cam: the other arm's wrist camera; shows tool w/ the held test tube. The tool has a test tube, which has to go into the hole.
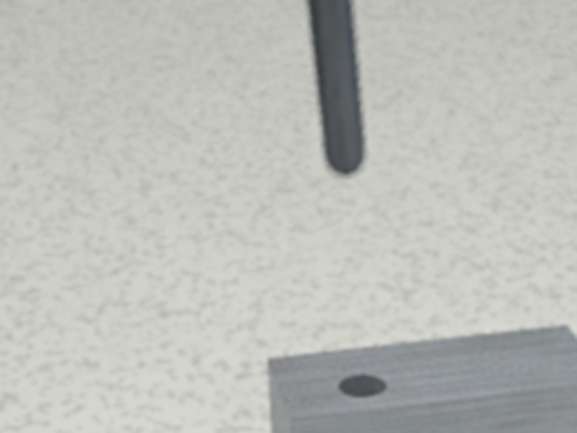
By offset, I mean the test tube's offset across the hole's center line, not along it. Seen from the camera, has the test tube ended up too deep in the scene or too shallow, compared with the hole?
Too deep
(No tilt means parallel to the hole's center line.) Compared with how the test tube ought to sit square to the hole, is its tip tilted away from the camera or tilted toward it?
Away from the camera
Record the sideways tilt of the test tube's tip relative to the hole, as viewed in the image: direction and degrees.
Right, 4°
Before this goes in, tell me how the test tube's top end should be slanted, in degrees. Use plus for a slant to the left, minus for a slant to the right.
-4°
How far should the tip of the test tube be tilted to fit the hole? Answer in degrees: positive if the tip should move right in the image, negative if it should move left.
-4°
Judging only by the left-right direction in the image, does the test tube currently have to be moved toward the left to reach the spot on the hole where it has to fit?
No
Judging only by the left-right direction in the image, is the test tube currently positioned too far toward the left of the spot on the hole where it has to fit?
Yes
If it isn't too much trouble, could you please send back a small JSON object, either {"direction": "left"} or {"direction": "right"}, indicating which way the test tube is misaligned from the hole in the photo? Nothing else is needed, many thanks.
{"direction": "left"}
